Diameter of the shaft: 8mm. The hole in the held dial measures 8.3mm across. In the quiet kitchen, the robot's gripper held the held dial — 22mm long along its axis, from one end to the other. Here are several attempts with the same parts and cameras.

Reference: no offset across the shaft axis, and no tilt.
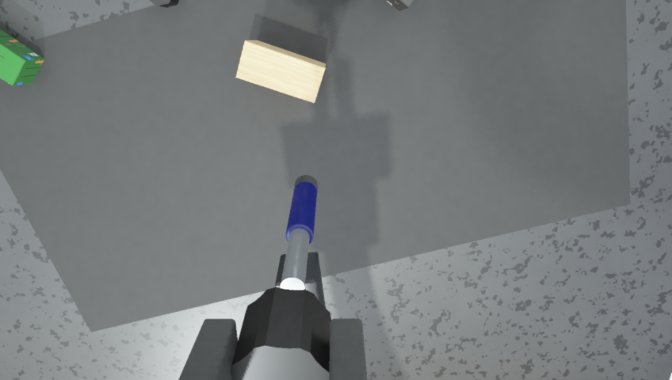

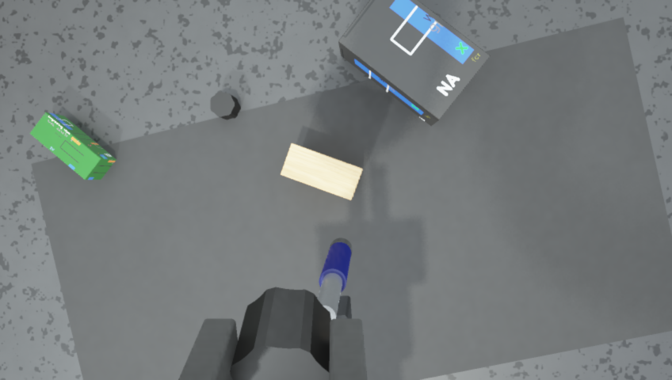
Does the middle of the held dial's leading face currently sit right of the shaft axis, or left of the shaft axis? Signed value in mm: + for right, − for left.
-10.5
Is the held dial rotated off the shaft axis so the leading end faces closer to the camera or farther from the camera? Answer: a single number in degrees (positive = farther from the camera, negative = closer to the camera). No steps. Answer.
-16
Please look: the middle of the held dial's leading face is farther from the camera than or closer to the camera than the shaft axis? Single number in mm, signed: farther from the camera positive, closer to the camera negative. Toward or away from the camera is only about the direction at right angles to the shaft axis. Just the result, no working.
-2.0
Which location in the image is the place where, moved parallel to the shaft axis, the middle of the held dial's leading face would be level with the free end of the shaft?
(295, 301)
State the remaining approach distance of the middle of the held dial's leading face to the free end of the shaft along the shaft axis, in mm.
12.5 mm

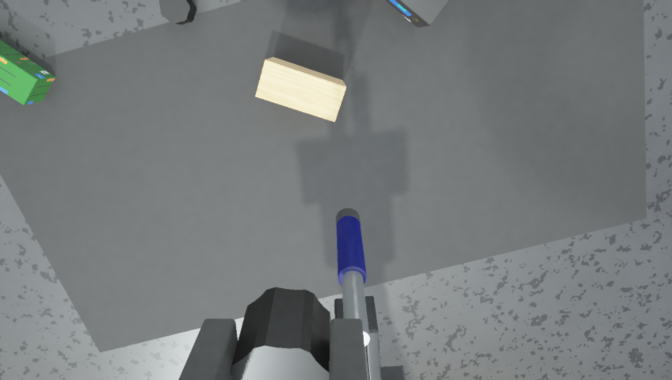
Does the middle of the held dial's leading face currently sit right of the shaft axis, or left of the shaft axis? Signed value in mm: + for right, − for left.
-21.4
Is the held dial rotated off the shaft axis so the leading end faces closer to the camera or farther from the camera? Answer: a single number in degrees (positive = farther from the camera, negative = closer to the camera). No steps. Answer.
-1
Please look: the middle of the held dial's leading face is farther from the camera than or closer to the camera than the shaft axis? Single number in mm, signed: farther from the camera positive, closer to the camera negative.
-9.7
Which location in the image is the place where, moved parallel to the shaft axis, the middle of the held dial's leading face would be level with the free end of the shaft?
(288, 316)
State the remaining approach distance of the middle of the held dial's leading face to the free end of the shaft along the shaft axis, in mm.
1.2 mm
